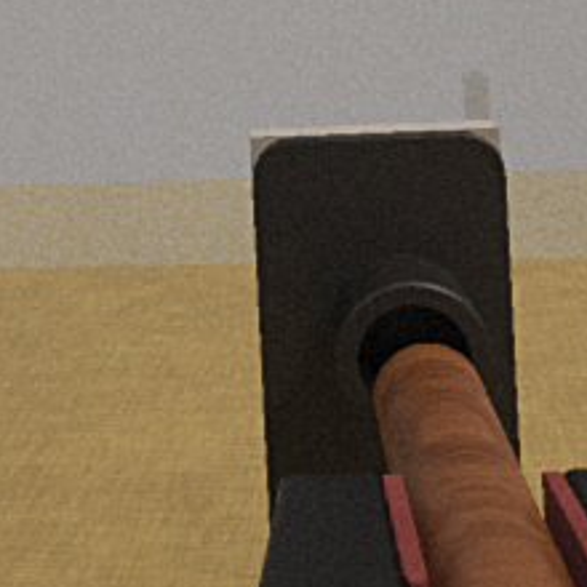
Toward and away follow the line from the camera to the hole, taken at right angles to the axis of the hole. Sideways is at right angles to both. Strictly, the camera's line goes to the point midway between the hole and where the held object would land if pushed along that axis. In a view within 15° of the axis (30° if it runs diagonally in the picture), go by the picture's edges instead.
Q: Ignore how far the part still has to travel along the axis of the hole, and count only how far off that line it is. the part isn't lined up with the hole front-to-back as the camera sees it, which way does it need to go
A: forward, toward the camera

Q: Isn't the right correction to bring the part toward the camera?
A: Yes

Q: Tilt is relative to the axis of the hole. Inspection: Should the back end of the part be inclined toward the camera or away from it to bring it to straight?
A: The back end should be inclined 2.5° toward the camera.

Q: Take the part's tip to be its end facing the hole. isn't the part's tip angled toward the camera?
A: yes
